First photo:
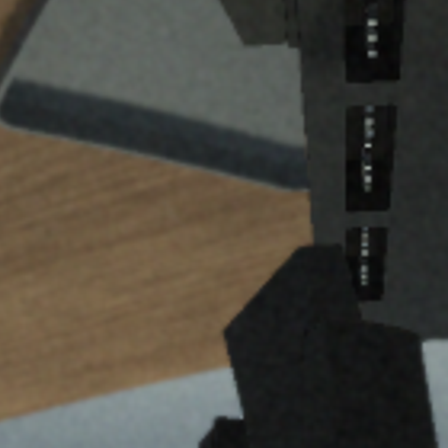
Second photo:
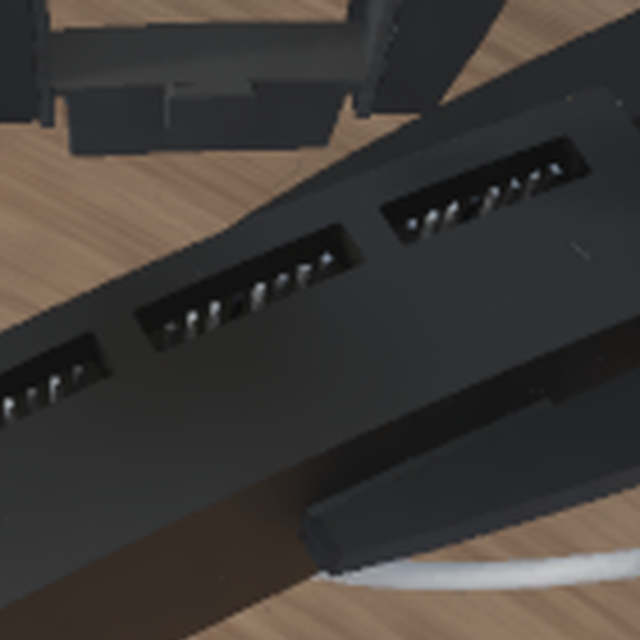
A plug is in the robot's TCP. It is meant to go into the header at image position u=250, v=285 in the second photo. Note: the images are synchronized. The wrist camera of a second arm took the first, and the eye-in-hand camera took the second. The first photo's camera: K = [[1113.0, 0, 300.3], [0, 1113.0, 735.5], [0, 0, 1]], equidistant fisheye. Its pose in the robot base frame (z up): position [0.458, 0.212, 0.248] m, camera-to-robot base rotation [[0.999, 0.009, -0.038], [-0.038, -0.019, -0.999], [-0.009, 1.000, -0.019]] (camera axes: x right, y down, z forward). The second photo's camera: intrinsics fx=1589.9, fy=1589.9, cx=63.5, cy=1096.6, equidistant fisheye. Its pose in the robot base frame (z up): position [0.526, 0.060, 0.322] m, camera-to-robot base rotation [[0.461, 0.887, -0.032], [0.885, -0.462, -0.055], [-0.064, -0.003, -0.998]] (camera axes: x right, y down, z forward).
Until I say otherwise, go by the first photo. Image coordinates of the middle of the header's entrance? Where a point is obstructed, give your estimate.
x=369, y=162

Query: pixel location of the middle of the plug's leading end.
x=277, y=288

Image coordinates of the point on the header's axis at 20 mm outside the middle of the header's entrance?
x=384, y=326

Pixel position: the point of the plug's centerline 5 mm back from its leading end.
x=288, y=332

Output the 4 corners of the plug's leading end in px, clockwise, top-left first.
x=297, y=244, x=343, y=242, x=261, y=325, x=220, y=330

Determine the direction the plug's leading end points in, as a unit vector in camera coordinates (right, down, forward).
[-0.23, -0.97, -0.06]

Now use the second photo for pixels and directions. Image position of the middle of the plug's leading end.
x=197, y=128

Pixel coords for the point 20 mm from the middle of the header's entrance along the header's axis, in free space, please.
x=269, y=186

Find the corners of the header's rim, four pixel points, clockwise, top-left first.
x=131, y=311, x=340, y=220, x=367, y=262, x=157, y=354

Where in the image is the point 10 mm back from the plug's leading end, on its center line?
x=203, y=88

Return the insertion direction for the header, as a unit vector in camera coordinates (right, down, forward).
[0.03, -0.06, 1.00]

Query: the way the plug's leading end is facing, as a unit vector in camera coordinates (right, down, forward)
[0.03, -0.25, 0.97]

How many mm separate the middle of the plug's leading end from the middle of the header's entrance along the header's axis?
15 mm

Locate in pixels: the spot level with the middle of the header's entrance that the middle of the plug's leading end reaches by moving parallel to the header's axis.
x=190, y=203

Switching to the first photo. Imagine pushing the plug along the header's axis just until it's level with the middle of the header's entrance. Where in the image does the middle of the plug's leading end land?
x=270, y=171

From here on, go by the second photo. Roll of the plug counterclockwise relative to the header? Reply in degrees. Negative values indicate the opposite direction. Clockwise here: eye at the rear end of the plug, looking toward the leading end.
-24.3

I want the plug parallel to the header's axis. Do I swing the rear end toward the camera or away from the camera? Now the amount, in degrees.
11.2° away

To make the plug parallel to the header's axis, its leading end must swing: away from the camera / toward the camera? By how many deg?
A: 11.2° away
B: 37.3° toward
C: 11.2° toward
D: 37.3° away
C

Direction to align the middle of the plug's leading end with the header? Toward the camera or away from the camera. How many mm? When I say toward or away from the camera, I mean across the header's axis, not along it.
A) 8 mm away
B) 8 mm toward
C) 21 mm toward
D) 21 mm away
B

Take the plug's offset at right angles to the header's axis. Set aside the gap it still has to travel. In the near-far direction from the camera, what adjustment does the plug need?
Move it nearer the camera.

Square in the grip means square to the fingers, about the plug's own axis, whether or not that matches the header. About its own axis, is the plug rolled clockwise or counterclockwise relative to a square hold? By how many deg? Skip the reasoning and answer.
0.2° counterclockwise

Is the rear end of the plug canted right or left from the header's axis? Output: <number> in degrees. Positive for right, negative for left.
1.4

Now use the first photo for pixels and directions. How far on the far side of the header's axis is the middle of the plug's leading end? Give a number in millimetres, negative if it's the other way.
0

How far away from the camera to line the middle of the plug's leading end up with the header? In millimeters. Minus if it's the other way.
0
